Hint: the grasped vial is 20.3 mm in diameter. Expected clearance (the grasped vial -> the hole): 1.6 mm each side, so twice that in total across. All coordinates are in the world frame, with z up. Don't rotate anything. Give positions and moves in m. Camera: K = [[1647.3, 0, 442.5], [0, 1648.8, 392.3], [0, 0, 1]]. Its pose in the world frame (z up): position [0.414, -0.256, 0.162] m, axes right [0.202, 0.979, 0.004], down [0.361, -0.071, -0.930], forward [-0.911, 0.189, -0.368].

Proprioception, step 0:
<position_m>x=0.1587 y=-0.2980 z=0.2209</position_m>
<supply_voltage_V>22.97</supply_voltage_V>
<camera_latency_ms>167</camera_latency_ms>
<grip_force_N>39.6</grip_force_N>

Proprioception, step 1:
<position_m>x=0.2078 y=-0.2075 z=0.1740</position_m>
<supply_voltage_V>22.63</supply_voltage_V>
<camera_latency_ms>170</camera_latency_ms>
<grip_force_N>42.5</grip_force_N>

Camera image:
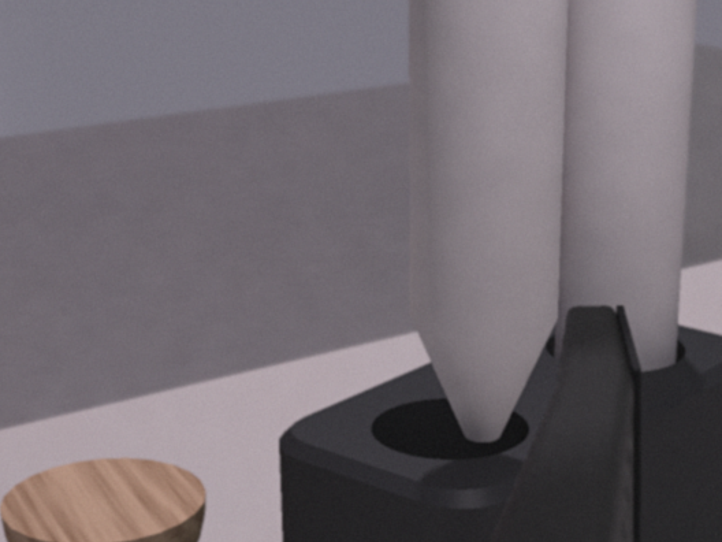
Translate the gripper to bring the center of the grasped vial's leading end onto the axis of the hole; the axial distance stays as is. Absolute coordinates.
x=0.1978 y=-0.2101 z=0.1740

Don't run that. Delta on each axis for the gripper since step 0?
x=0.0491 y=0.0905 z=-0.0469
